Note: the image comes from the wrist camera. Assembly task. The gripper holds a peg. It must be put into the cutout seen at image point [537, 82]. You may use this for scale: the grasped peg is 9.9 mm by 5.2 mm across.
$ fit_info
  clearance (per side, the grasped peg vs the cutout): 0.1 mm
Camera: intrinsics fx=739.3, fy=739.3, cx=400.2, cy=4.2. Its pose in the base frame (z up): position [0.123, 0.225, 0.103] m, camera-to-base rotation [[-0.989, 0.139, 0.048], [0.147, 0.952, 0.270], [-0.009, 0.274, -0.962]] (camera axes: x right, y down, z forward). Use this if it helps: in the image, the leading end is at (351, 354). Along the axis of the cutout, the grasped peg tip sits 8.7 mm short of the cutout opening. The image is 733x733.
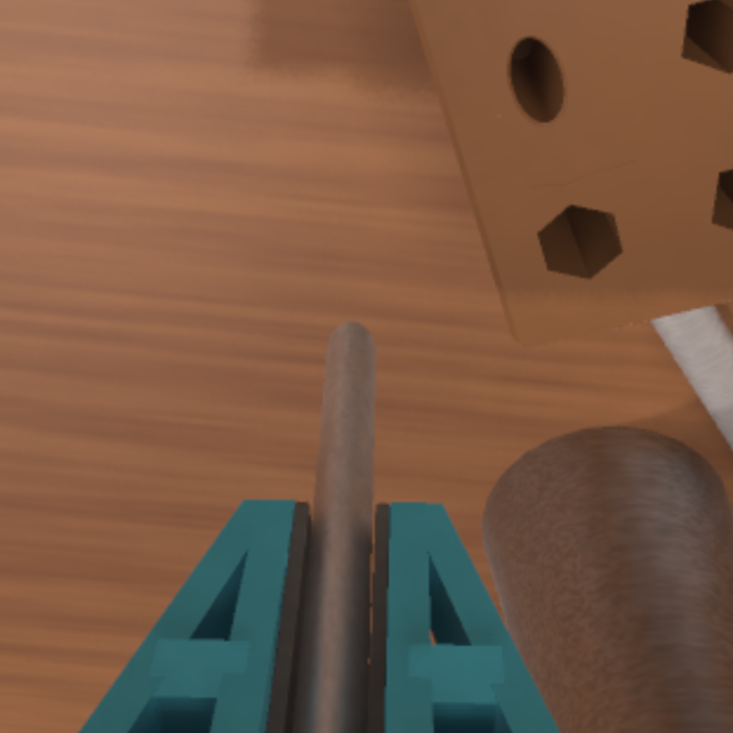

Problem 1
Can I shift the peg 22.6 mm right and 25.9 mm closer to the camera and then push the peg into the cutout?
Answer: Not yet. Swing the peg's tail end 9° closer to the camera, pivoting on its leading end. Turn it 17° counterclockwise, as seen from its tail end. Then make that move, and push it straight in.
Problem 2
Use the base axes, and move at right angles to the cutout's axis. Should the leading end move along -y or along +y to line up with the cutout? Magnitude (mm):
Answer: -y, 24.7 mm
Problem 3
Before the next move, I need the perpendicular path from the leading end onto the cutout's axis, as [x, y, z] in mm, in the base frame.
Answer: [-23.9, -24.7, 0.0]
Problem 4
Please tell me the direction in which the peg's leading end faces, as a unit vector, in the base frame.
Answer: [0.00, -0.16, -0.99]
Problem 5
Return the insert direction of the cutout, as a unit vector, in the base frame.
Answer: [0.00, 0.00, -1.00]
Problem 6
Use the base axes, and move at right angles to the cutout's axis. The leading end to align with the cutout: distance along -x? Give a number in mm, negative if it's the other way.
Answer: 23.9
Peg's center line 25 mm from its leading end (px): (335, 632)
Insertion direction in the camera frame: [0.01, -0.27, 0.96]
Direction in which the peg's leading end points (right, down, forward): [-0.01, -0.43, 0.90]
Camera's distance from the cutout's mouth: 8.2 cm
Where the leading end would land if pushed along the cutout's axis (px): (357, 301)
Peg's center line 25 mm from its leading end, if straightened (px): (327, 598)
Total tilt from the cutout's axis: 9°
